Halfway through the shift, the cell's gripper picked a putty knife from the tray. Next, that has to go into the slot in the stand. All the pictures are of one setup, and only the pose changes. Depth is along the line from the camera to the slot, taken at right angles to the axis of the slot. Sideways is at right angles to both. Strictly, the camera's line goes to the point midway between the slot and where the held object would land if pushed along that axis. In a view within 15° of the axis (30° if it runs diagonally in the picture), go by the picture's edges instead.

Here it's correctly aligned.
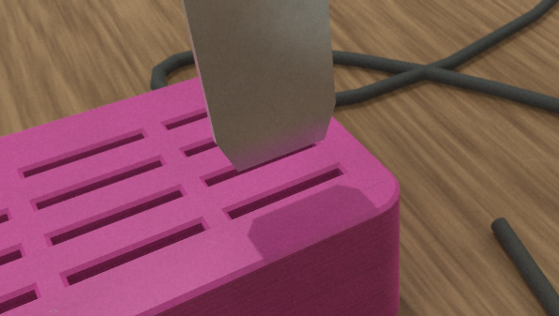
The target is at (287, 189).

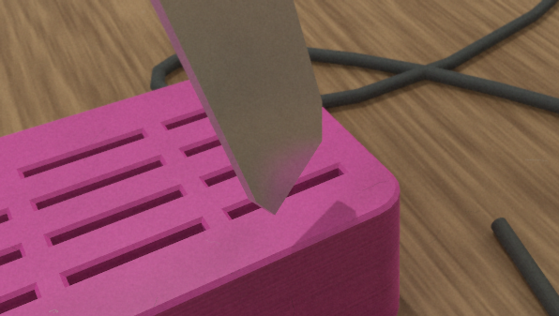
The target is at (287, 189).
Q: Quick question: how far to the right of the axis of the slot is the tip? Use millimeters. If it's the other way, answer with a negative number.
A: 2
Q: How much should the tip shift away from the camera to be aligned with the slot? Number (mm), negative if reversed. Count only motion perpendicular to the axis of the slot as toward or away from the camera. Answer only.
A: 8

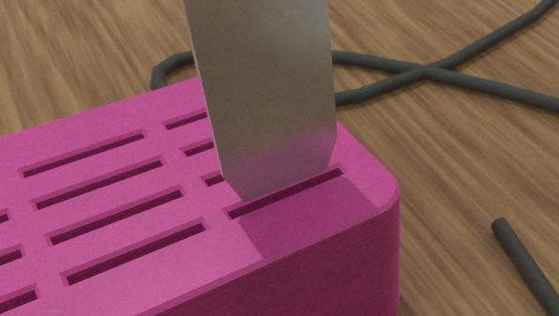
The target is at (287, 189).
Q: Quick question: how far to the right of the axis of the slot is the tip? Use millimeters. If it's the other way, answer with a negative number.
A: 0
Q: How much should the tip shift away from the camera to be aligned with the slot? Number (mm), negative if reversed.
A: 0

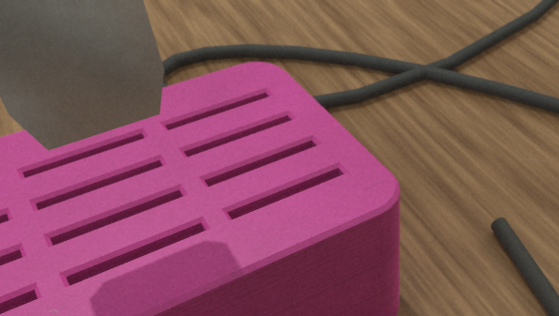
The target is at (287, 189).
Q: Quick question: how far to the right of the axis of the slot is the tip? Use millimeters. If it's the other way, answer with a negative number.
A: -30
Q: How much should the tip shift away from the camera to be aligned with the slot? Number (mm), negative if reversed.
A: 1

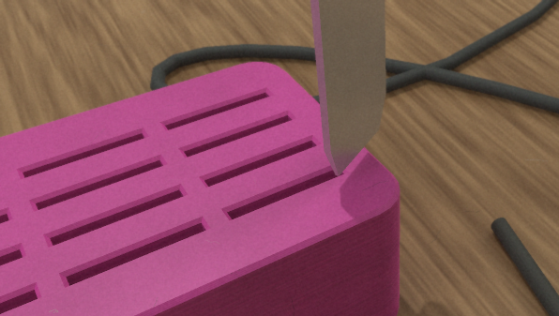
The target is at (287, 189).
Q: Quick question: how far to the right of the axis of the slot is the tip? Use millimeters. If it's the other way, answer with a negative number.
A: 16
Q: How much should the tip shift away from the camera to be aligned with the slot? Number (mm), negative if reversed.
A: -8

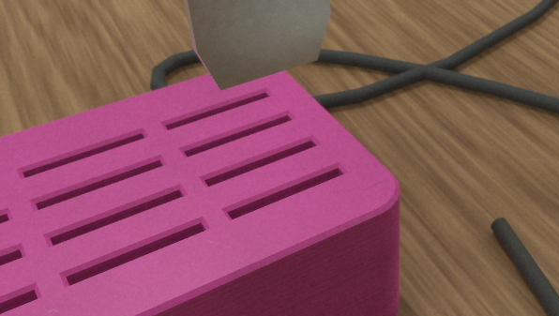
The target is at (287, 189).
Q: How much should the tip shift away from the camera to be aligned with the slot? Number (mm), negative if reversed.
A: 4

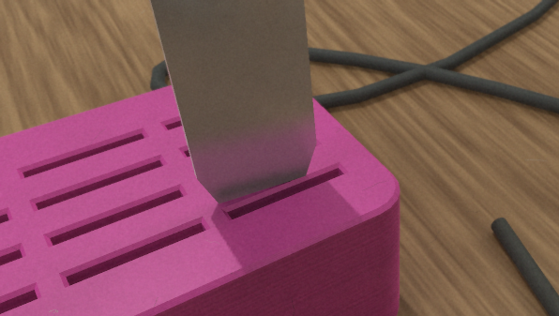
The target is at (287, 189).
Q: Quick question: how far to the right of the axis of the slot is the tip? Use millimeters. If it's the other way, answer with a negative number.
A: -5
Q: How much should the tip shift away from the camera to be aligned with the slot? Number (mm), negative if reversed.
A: -1

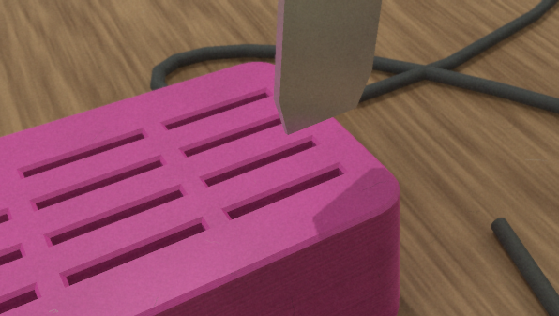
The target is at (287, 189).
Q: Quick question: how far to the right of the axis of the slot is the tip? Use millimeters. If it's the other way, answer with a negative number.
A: 9
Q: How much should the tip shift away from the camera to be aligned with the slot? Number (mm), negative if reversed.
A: -4
